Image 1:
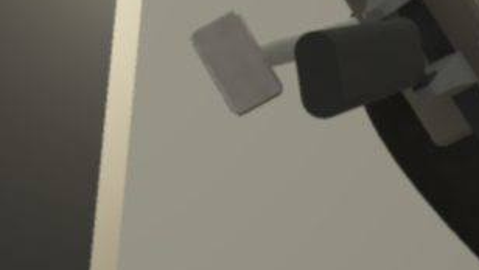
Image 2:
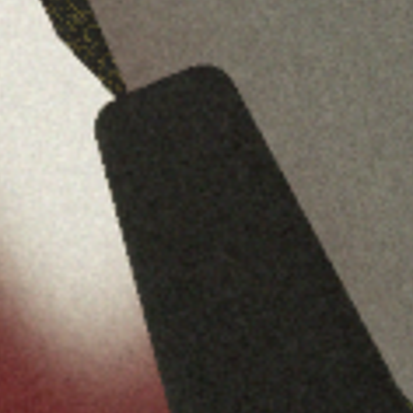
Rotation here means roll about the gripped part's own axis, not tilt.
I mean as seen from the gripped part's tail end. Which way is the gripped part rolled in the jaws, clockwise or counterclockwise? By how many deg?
counterclockwise, 22°

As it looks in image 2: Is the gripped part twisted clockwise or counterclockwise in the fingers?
counterclockwise

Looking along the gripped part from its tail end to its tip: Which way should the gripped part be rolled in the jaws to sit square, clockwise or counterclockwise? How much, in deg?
clockwise, 22°
